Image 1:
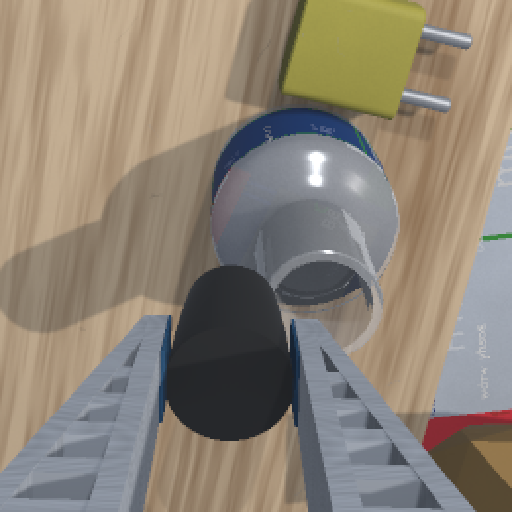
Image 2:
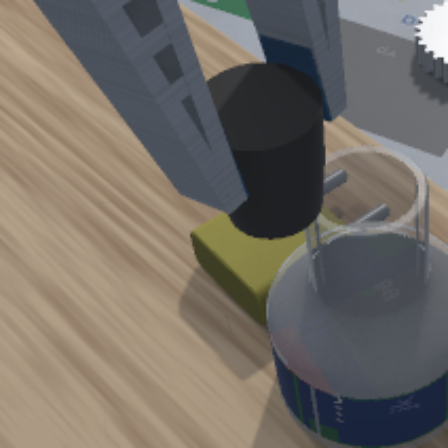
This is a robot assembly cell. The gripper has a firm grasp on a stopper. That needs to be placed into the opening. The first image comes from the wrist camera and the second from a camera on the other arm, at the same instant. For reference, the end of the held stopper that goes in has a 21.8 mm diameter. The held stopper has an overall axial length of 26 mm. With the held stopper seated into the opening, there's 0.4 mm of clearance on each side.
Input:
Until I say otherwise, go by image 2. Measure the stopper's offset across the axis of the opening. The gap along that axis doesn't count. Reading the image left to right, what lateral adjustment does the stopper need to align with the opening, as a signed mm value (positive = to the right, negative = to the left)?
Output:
+18 mm

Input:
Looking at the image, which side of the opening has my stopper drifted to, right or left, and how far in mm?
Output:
Left, 18 mm

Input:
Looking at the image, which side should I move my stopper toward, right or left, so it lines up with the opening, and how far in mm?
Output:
Right, 18 mm

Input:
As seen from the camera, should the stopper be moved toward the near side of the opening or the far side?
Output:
far

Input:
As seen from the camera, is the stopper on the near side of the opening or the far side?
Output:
near

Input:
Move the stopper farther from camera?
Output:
Yes
